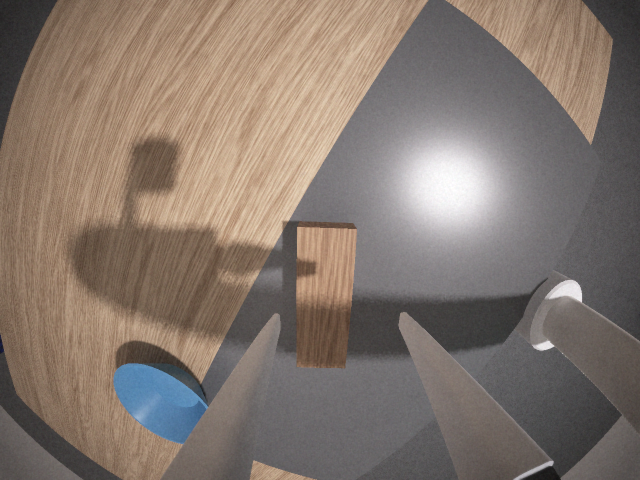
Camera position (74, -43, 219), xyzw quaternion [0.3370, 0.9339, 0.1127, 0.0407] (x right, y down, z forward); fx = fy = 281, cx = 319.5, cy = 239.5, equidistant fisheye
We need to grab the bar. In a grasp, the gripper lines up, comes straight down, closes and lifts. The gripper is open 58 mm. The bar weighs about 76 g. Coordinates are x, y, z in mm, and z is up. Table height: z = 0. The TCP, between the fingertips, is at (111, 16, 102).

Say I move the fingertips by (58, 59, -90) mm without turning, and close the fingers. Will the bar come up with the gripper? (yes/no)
yes
